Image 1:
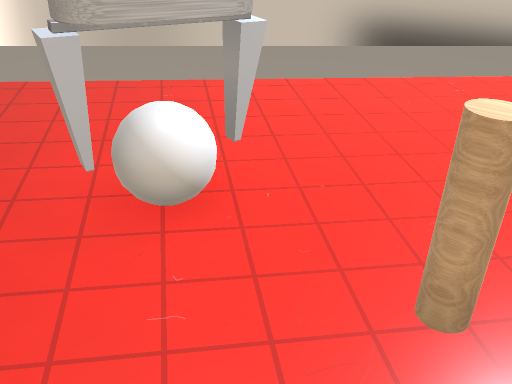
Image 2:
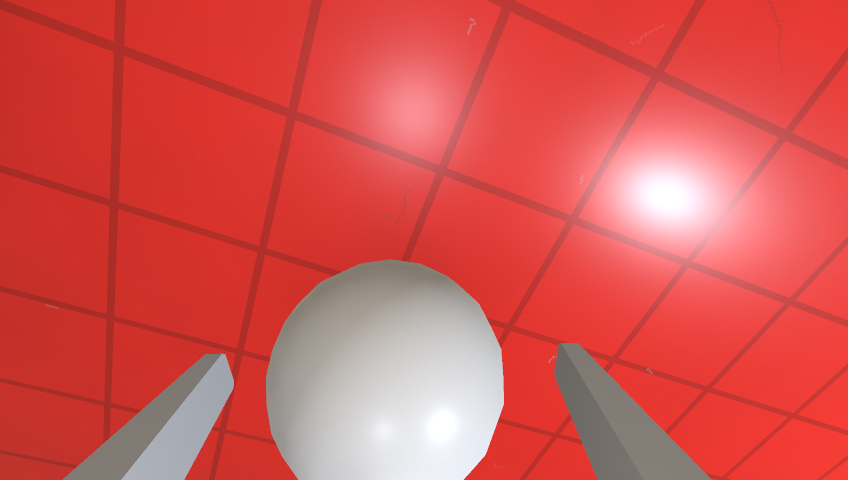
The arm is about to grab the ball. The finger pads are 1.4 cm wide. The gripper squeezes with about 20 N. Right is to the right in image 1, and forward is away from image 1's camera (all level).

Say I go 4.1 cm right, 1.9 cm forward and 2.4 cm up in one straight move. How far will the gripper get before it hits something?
About 1.8 cm
